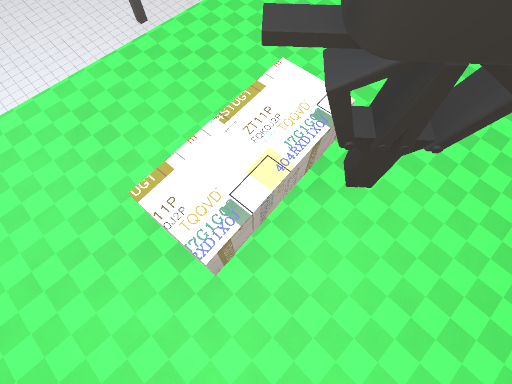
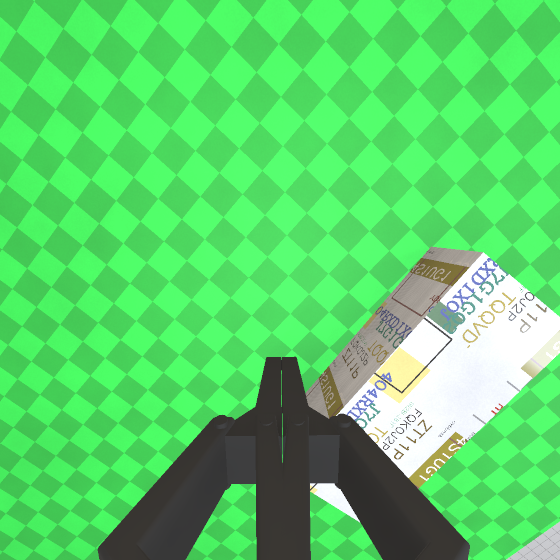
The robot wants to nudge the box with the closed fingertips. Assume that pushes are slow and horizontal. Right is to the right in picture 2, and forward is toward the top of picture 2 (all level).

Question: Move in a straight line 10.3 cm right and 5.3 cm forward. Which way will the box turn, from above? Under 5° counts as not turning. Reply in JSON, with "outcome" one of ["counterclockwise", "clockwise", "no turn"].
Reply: {"outcome": "clockwise"}
